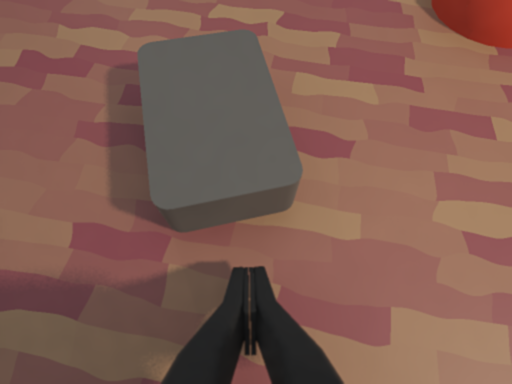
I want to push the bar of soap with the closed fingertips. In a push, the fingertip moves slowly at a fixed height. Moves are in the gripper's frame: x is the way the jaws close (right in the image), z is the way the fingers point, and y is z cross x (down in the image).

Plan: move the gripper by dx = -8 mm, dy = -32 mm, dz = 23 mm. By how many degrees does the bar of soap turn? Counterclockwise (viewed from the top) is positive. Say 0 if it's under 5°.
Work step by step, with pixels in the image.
The push goes from [249, 284] to [228, 185].
In the image, it goes mostly up.
The center of mass is at [214, 124].
The push's line passes through the center of mass.
Pushing up, through the center of mass, slides it with almost no turn.
Answer: 0
